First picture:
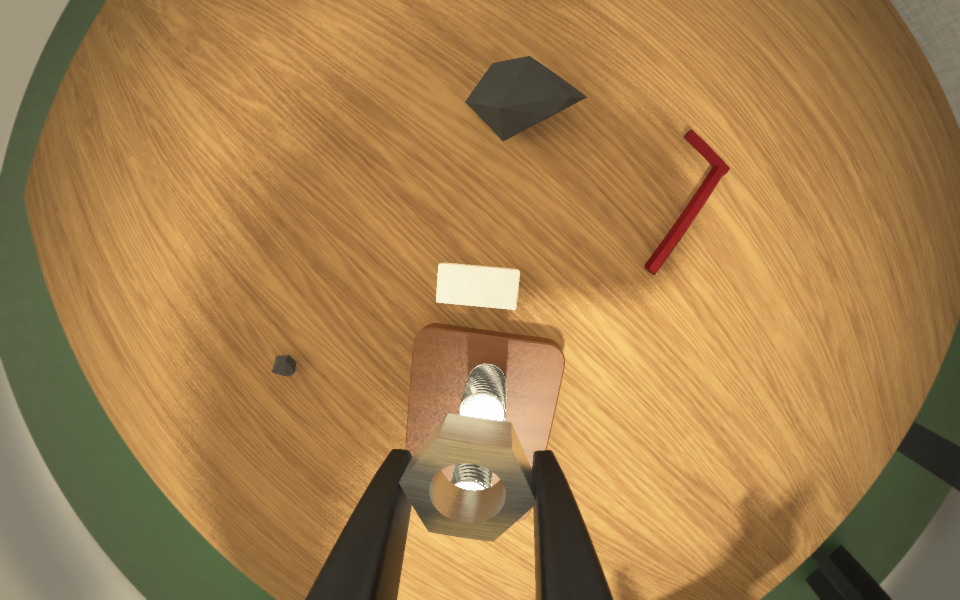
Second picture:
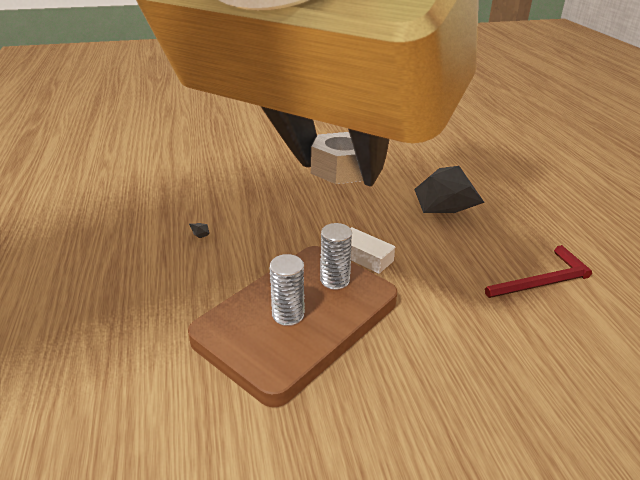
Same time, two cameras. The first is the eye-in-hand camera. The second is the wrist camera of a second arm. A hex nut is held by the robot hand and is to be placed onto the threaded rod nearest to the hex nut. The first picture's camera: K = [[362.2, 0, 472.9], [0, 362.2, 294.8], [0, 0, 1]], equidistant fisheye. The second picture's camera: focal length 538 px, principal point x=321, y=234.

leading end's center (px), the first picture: x=472, y=463
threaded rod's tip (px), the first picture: x=481, y=414
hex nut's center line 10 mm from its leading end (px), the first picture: x=469, y=481
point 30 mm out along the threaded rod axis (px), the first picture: x=475, y=452
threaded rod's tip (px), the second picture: x=336, y=231
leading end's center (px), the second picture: x=340, y=170
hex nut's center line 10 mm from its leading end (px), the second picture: x=341, y=154
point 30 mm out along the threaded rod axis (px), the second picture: x=337, y=189
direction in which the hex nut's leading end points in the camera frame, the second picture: [-0.04, 0.85, 0.53]
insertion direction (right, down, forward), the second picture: [-0.01, 0.82, 0.57]
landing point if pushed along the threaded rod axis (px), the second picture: x=338, y=229
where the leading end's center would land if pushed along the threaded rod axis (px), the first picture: x=481, y=408

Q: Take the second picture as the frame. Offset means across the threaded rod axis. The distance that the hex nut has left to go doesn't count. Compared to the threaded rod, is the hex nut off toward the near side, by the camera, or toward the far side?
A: Toward the far side, 2.3 mm.

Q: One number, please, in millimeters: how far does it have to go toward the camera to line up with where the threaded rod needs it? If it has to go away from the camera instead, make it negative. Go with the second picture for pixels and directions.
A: +2.3 mm

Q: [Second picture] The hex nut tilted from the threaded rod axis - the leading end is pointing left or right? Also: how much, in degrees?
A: left, 2°
